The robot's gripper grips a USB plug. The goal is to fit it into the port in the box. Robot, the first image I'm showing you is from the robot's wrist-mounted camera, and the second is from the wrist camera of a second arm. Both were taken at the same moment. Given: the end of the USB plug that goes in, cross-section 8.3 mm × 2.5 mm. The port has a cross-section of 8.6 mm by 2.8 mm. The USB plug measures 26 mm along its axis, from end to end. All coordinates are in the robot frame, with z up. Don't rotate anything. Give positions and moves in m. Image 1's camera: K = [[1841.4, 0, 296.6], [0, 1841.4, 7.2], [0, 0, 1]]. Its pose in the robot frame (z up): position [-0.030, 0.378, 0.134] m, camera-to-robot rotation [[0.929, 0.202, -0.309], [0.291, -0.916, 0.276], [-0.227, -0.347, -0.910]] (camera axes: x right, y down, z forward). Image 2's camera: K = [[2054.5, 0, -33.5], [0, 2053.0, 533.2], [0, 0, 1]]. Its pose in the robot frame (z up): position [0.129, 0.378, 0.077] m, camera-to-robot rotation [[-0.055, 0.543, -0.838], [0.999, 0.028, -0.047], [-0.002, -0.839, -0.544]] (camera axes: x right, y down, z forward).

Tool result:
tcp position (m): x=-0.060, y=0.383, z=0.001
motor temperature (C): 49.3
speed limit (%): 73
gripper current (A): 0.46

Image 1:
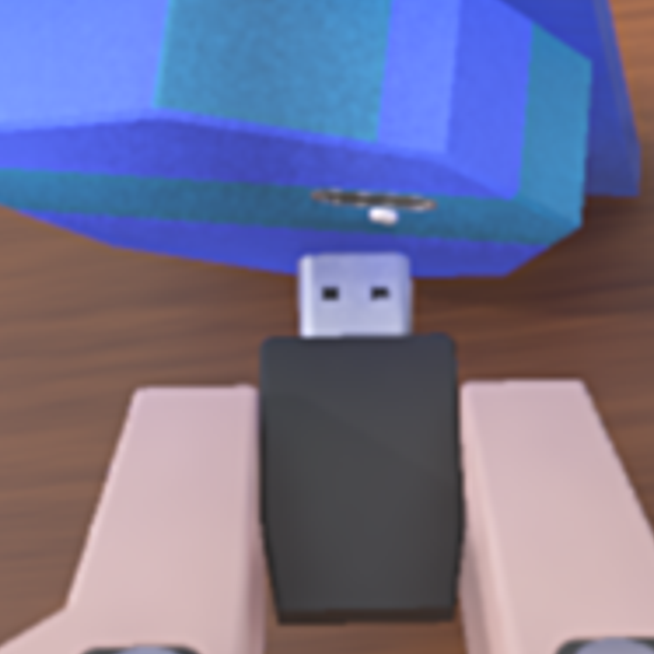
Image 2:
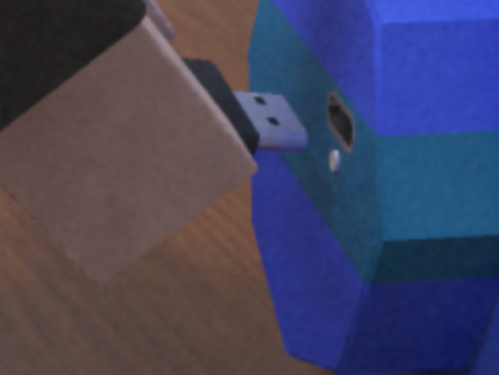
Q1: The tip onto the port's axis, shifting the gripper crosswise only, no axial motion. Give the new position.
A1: x=-0.059, y=0.383, z=0.002
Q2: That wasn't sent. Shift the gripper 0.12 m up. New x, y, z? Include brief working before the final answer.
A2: Now at x=-0.060, y=0.383, z=0.001
Move by x=0.000, y=0.000, z=0.120
x: -0.060 + 0.000 = -0.060
y: 0.383 + 0.000 = 0.383
z: 0.001 + 0.120 = 0.121
Answer: x=-0.060, y=0.383, z=0.121
